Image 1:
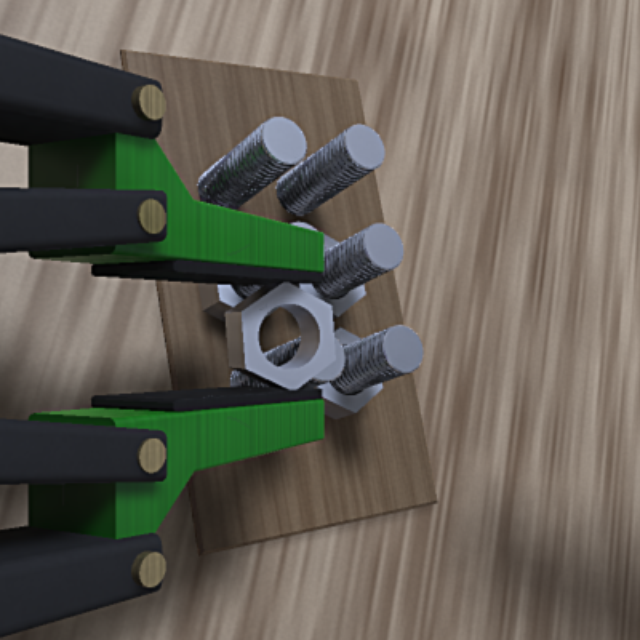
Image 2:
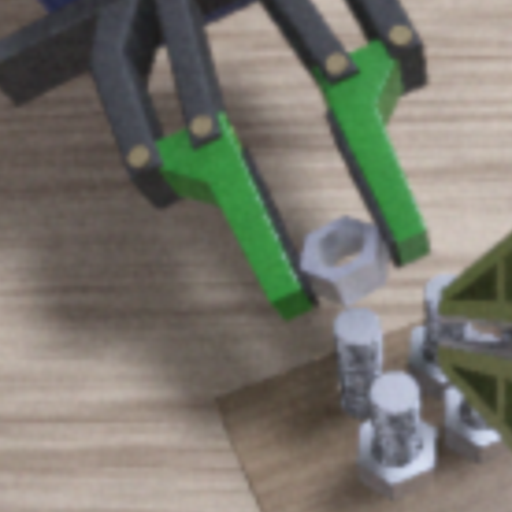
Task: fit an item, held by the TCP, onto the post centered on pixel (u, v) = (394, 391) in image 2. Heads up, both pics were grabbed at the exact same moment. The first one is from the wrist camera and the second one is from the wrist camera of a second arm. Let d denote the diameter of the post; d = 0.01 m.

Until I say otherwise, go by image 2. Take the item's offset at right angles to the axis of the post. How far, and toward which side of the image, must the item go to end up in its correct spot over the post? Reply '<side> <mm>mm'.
right 7mm

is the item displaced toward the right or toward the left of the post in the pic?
toward the left

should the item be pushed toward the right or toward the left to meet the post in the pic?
toward the right

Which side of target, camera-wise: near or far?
Far.

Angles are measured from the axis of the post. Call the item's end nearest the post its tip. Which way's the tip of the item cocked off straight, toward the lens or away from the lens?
Toward

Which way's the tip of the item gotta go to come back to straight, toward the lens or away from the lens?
Away

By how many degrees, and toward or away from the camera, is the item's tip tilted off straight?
3 degrees, toward the camera.

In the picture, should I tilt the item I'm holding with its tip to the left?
Yes
